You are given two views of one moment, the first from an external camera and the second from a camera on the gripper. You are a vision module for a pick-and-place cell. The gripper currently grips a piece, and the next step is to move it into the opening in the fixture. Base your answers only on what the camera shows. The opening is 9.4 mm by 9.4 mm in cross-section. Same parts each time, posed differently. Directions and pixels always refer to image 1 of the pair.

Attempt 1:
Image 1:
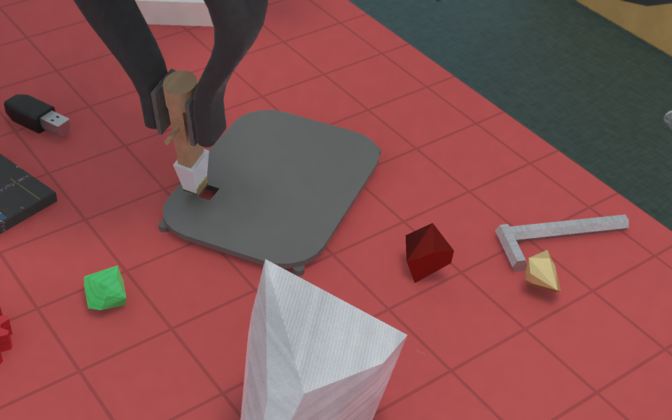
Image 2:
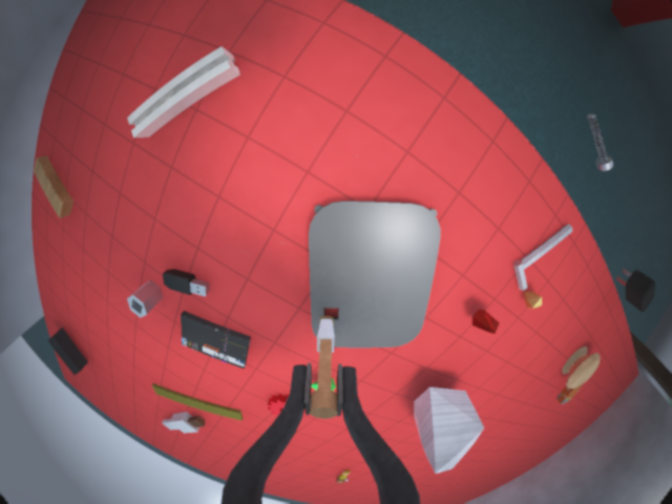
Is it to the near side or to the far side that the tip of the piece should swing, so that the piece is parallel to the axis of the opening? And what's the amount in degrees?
8° to the near side
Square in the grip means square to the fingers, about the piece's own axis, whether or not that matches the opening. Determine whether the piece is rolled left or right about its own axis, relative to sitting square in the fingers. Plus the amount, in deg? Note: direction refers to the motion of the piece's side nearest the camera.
0°
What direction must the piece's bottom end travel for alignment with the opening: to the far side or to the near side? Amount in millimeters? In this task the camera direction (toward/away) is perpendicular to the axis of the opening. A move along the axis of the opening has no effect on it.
1.0 mm to the far side
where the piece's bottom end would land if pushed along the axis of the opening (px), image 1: (196, 193)

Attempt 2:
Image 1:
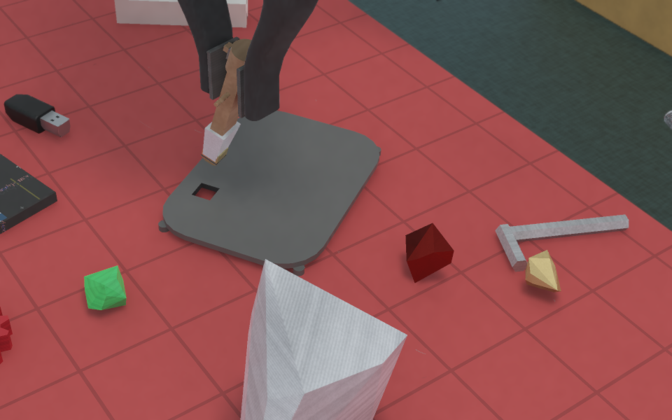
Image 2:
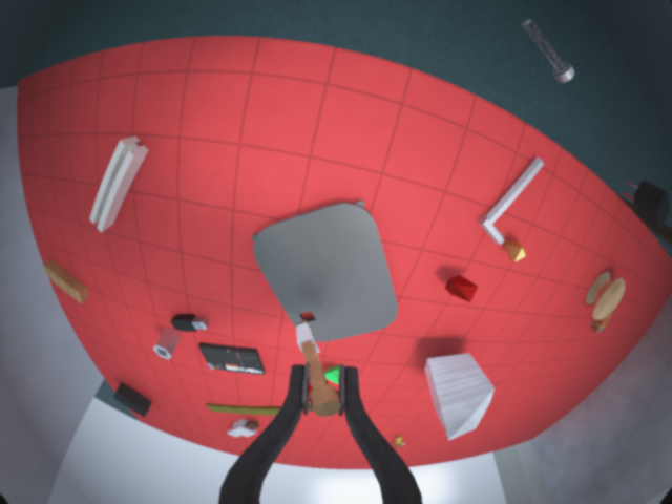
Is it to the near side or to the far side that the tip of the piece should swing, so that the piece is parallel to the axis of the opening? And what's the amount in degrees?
9° to the near side
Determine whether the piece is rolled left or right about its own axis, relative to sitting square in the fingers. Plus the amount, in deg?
17° right
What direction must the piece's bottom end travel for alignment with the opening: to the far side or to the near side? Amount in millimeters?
5.9 mm to the near side
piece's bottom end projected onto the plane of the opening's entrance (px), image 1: (212, 183)

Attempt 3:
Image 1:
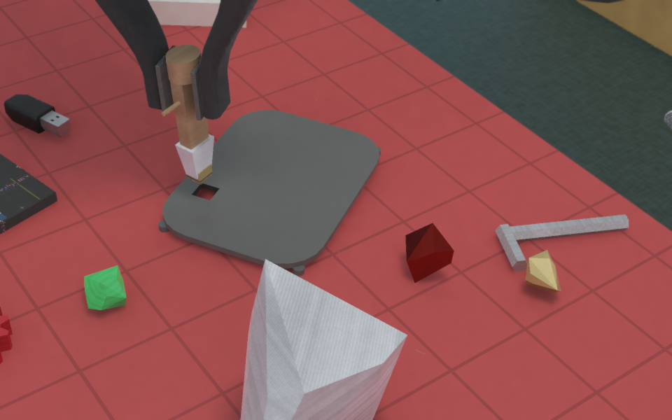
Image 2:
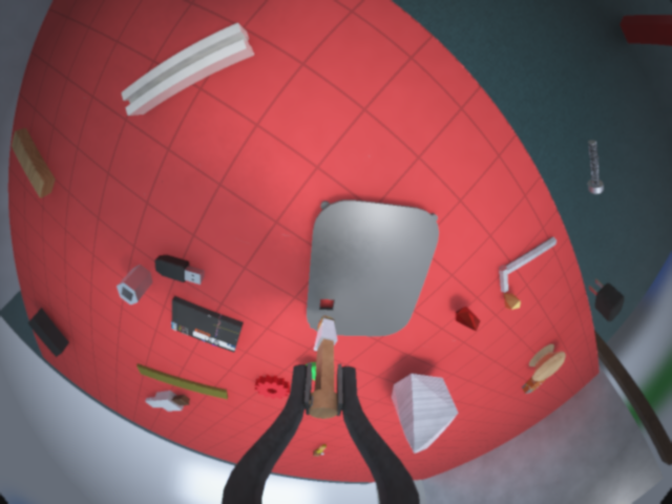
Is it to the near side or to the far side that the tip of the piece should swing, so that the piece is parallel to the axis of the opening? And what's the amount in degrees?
1° to the near side
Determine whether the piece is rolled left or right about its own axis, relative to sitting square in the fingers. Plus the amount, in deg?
18° left
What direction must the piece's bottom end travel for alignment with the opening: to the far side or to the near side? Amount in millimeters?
3.2 mm to the far side
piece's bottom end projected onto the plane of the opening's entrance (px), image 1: (201, 196)

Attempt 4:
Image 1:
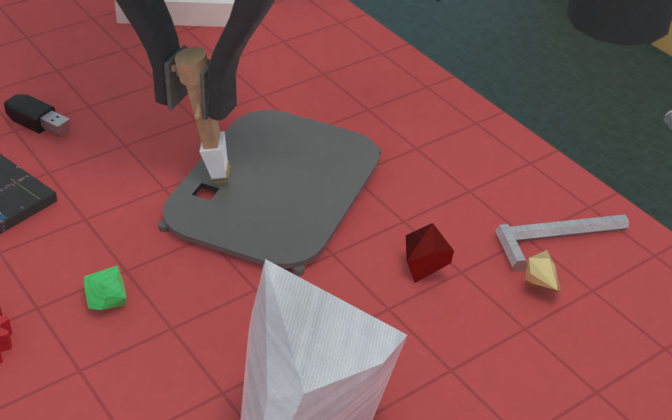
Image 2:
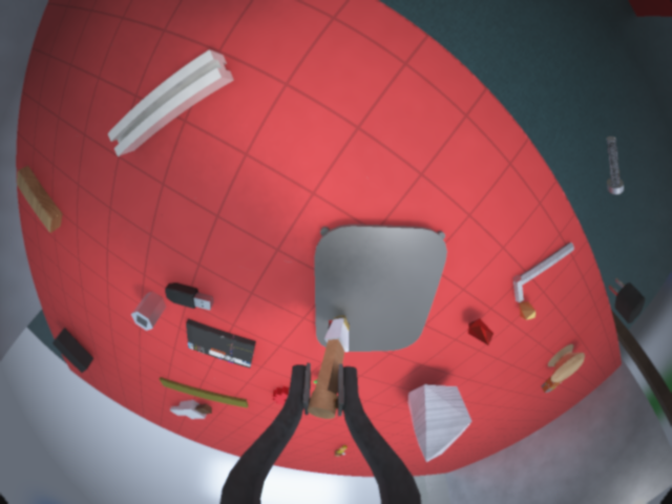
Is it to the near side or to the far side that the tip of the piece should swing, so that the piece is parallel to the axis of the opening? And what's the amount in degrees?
3° to the far side
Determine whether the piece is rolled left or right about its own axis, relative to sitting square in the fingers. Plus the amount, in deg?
23° right
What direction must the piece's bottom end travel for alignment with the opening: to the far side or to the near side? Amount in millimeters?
5.3 mm to the near side
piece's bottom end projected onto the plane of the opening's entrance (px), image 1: (222, 183)

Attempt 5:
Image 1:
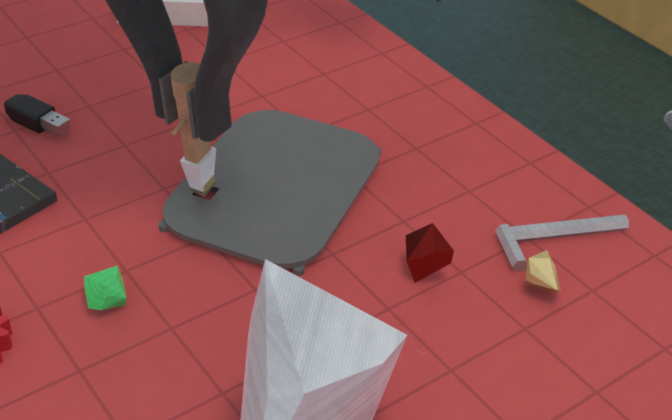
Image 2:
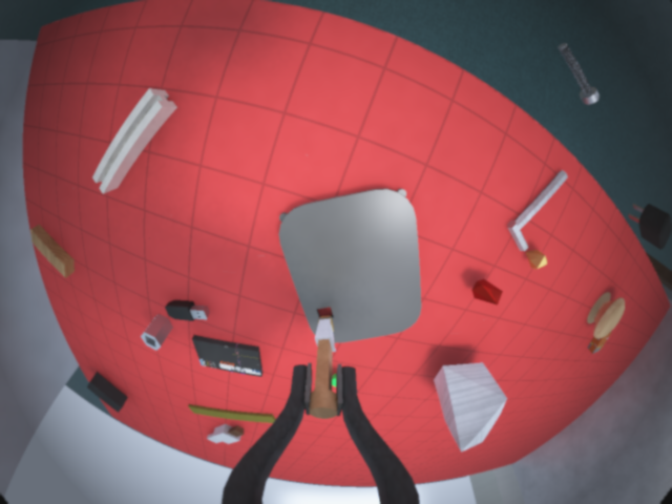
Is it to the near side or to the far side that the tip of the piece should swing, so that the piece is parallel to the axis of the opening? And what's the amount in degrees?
3° to the near side
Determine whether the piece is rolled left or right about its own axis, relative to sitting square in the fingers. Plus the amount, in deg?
11° right
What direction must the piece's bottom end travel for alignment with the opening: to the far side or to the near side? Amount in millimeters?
2.4 mm to the far side
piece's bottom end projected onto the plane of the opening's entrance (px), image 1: (203, 195)
